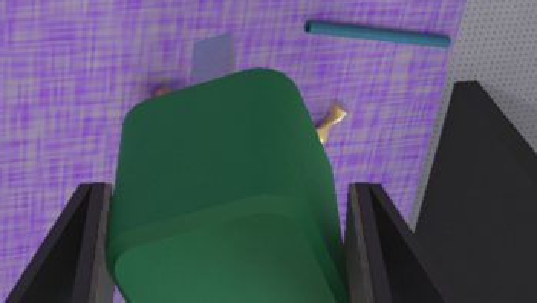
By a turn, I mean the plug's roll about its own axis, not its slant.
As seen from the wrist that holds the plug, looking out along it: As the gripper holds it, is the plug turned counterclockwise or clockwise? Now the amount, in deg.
21 degrees counterclockwise
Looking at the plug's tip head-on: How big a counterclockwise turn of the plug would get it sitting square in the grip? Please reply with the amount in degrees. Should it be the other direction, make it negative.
21
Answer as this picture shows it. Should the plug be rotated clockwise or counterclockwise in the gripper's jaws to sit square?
clockwise
